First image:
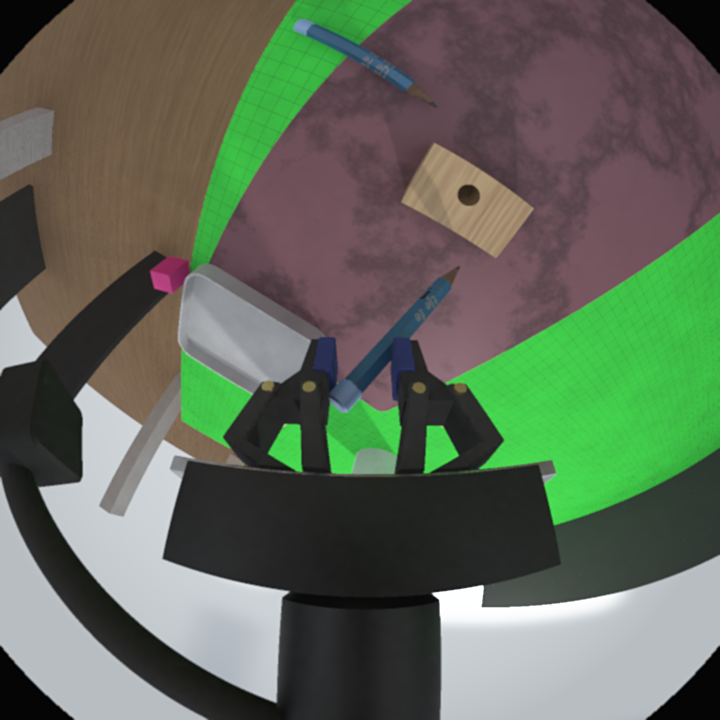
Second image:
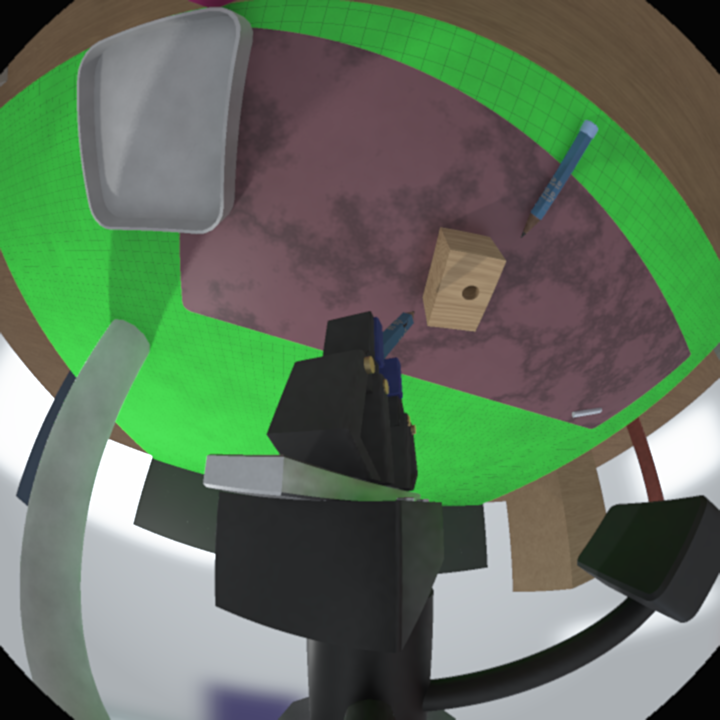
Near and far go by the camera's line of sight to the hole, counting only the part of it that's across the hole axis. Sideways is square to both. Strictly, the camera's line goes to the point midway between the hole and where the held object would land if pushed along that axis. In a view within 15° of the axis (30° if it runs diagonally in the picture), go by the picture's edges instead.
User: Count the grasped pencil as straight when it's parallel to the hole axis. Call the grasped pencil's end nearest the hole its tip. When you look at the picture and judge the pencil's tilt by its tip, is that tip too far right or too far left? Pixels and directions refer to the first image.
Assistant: The tip is too far right.

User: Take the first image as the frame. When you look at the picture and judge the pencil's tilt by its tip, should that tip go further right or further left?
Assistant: The tip should go further left.

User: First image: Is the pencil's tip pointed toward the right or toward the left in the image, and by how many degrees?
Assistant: Toward the right, 31°

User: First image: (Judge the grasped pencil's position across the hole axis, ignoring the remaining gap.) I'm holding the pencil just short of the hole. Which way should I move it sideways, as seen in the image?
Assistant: Right.

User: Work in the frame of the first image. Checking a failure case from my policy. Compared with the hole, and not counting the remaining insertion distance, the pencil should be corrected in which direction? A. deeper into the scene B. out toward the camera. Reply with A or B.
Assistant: B
